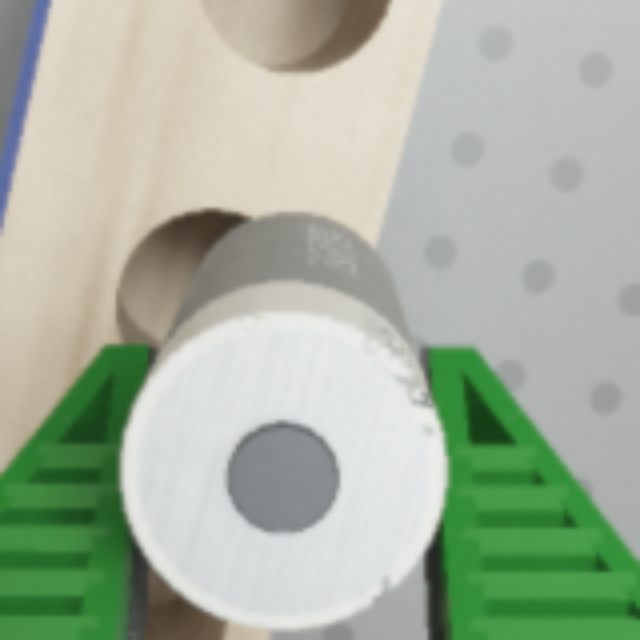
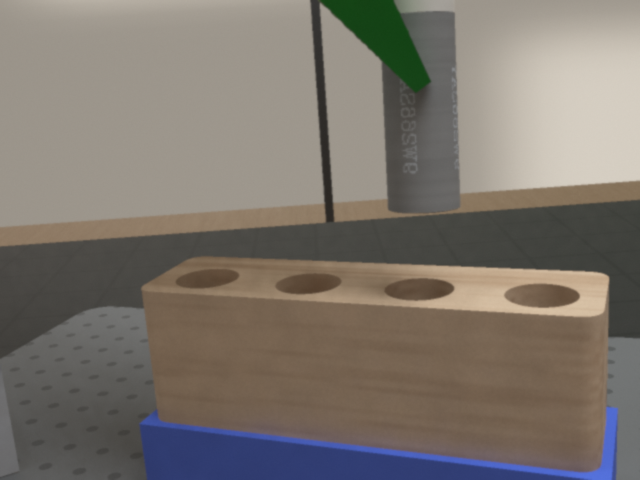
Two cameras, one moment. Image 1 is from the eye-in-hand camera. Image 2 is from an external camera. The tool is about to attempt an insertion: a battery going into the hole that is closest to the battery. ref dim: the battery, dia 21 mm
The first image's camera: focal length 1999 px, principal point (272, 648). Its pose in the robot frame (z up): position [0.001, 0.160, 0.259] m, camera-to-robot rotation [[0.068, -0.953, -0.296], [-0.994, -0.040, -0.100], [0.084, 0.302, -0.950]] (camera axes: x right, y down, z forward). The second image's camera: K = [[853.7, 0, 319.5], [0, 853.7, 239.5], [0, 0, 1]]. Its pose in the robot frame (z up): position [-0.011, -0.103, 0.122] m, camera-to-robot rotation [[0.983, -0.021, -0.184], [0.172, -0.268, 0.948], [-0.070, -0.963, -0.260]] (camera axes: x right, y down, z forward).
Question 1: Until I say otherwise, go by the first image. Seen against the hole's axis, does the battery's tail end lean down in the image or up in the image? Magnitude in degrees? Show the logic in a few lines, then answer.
Tip at (292, 320)
50 mm back along its center line: (286, 416)
If it were straight, that would be at (356, 418)
The difference has a component of 1.8 px up in the image
At about 13.34 px/mm, that's 1.8 / 13.34 = 0.1 mm
Its tail end leans asin(0.1 / 50) = 0° that way
=> 0°
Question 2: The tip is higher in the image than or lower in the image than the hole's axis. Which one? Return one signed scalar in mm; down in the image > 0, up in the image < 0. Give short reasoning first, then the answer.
Tip at (292, 320), hole at (212, 307)
Gap along the axis ≈ 26.6 mm
Pushed straight in, it lands at (270, 284)
Its miss has a component of 21.6 px up in the image
Scale that way ≈ 9.1 px/mm
Offset = 21.6 / 9.1 = 2.4 mm
=> -2.4
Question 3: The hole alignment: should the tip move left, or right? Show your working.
Tip at (292, 320), hole at (212, 307)
Gap along the axis ≈ 26.6 mm
Pushed straight in, it lands at (270, 284)
Its miss has a component of 57.9 px right
Scale that way ≈ 9.02 px/mm
Offset = 57.9 / 9.02 = 6.4 mm
=> Left
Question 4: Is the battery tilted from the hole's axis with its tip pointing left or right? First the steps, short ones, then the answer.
Tip at (292, 320)
50 mm back along its center line: (286, 416)
If it were straight, that would be at (356, 418)
The difference has a component of 68.9 px left
At about 13.43 px/mm, that's 68.9 / 13.43 = 5.1 mm
Its tail end leans asin(5.1 / 50) = 6° that way, so its tip points right
=> Right
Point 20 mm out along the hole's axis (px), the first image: (223, 334)
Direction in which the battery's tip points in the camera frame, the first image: [0.02, -0.30, 0.95]
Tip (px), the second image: (424, 209)
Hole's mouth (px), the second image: (419, 289)
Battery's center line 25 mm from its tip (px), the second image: (420, 122)
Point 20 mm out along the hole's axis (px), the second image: (416, 225)
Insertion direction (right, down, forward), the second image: [0.07, 0.96, 0.26]
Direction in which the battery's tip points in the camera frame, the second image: [0.06, 0.99, 0.16]
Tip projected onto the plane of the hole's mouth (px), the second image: (427, 295)
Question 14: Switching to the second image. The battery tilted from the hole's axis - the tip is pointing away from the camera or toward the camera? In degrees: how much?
6° toward
